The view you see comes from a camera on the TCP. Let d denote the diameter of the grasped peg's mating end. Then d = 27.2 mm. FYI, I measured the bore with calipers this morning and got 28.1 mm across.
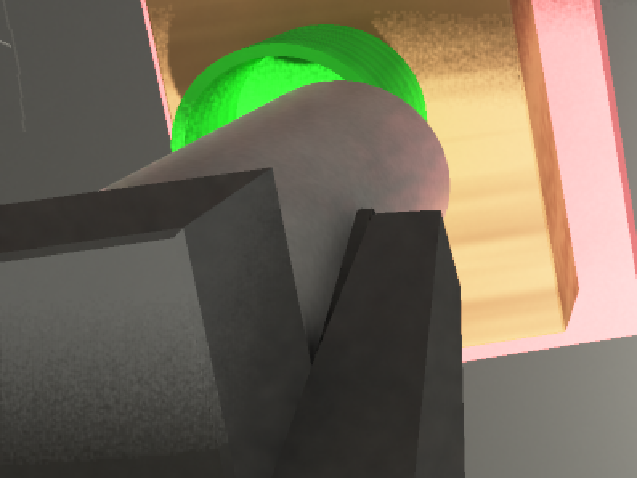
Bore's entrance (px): [282, 148]
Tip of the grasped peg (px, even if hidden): [347, 179]
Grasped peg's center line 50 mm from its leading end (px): [185, 317]
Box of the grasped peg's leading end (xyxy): [255, 92, 437, 265]
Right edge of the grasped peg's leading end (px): [437, 177]
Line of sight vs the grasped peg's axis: 21°
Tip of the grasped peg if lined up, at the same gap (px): [217, 190]
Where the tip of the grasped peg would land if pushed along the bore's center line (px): [394, 139]
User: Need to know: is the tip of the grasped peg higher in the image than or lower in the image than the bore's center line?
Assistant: Higher
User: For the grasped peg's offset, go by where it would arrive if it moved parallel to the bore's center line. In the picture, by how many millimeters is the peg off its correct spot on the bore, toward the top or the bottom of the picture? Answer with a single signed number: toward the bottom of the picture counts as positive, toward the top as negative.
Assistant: -1.1 mm
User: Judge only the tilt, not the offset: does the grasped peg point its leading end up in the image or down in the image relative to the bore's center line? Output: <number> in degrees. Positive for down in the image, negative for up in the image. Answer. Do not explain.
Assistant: 0
